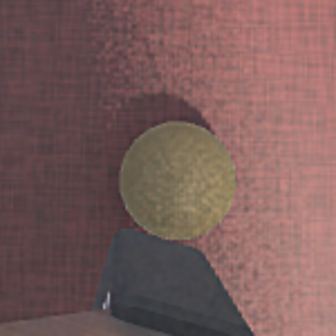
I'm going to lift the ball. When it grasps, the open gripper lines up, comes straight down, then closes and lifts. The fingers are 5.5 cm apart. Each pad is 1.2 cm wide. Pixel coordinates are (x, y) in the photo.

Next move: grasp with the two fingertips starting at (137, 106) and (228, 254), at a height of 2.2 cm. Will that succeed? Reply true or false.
true
